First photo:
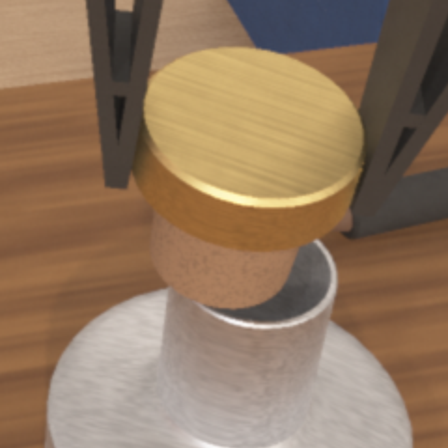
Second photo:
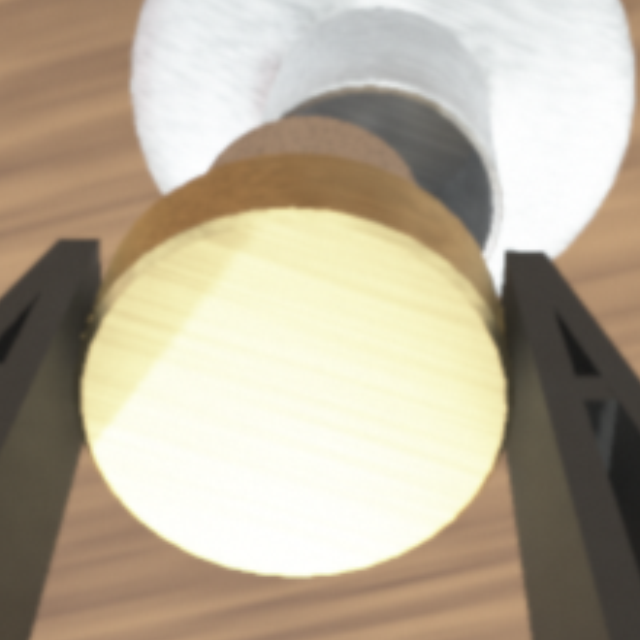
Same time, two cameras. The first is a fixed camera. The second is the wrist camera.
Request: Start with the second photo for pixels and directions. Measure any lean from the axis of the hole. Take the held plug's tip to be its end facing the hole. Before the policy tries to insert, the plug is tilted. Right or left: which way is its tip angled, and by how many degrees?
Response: Left, 3 degrees
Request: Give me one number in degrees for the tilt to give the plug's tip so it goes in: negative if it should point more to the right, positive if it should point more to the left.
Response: -3°
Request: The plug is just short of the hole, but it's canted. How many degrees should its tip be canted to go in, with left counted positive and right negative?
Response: -3°
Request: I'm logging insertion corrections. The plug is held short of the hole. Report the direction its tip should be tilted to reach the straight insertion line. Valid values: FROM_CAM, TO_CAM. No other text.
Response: FROM_CAM
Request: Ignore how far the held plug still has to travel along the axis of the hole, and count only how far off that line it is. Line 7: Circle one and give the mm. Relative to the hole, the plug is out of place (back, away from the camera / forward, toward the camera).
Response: Back, away from the camera, 1.4 mm
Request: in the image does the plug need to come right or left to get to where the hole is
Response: right
